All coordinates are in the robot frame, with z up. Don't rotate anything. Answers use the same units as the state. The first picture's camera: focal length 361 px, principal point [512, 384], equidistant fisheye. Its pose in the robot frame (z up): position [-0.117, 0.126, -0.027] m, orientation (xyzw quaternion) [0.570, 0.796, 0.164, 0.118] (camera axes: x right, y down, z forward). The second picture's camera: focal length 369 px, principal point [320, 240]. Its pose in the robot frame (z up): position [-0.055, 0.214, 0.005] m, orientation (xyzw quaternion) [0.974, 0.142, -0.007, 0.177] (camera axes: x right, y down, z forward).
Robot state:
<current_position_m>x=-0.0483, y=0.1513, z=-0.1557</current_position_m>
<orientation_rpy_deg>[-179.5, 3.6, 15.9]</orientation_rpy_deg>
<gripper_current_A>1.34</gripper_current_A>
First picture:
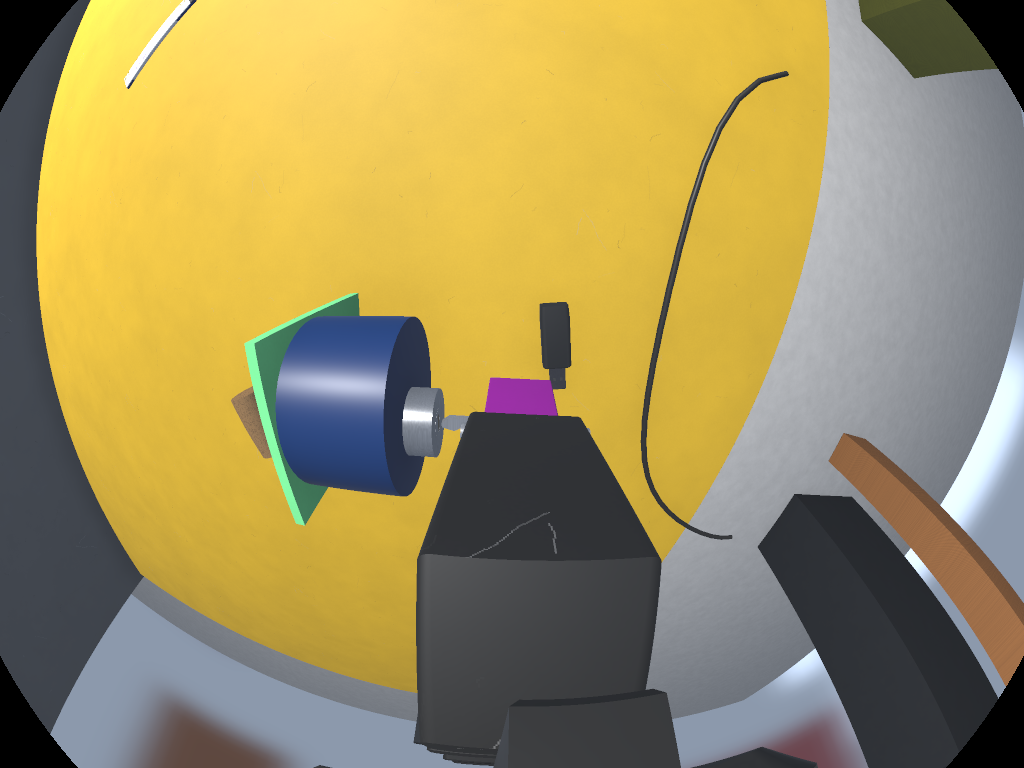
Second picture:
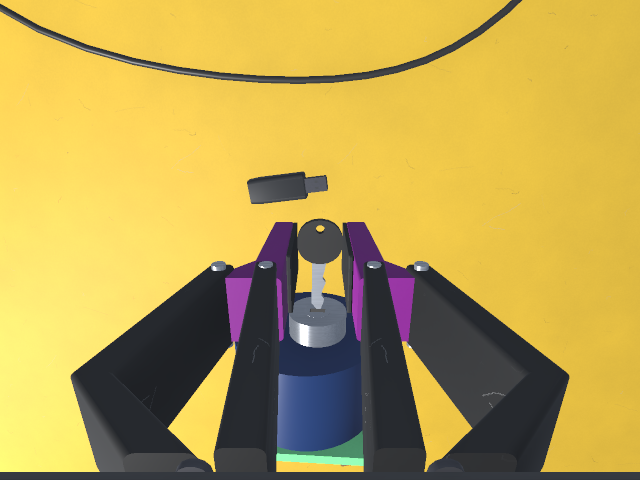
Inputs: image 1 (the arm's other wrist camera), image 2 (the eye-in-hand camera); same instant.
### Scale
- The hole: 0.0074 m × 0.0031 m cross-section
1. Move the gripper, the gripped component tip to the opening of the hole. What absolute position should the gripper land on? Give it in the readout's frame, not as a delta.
x=-0.0483, y=0.1499, z=-0.1551
